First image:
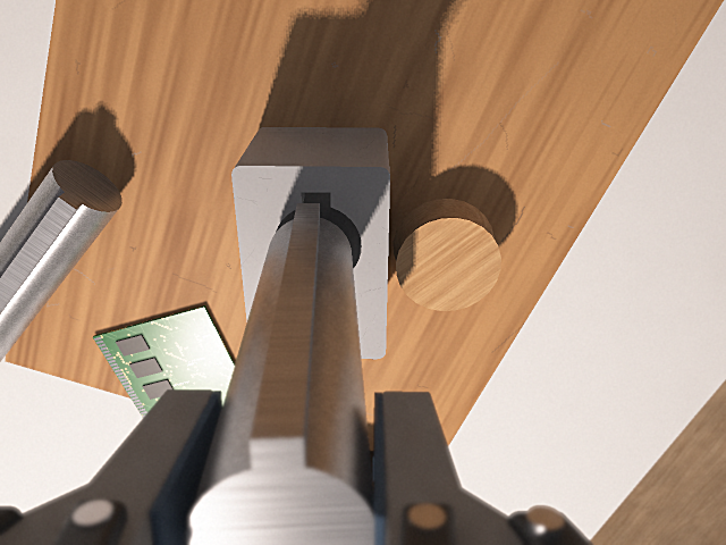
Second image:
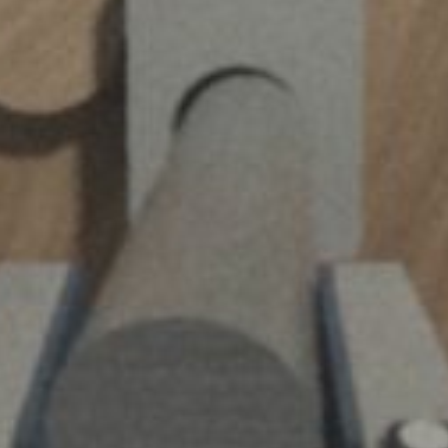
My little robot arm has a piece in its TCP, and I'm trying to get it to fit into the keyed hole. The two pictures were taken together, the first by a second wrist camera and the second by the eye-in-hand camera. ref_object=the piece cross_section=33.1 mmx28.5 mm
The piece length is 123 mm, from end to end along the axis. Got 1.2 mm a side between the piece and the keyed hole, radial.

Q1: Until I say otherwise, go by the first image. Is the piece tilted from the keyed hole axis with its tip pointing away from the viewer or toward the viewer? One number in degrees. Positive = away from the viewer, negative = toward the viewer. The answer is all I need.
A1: 7.0

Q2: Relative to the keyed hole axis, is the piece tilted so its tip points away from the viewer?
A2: yes

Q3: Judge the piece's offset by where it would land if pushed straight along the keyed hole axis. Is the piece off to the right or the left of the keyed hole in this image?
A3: The left

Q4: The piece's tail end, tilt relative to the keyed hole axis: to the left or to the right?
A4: right

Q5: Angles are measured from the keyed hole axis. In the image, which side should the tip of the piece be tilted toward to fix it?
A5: Right

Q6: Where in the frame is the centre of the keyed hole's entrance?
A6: [317, 245]

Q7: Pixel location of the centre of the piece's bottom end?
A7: [310, 256]

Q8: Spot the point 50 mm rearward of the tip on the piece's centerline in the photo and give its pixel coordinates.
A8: [303, 323]

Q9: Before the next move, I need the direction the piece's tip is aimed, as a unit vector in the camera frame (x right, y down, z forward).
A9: [-0.06, -0.36, 0.93]

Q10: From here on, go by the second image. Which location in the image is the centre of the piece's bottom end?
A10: [247, 140]

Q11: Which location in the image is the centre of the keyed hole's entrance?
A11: [238, 134]

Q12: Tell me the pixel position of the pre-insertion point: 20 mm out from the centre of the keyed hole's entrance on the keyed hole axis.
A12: [238, 147]

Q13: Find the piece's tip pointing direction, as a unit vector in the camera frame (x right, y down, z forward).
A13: [0.06, -0.25, 0.97]

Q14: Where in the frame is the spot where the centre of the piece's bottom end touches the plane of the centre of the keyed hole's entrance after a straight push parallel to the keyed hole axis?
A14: [247, 134]

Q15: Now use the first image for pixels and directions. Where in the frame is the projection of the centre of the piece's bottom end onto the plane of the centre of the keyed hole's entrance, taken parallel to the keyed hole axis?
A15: [312, 245]
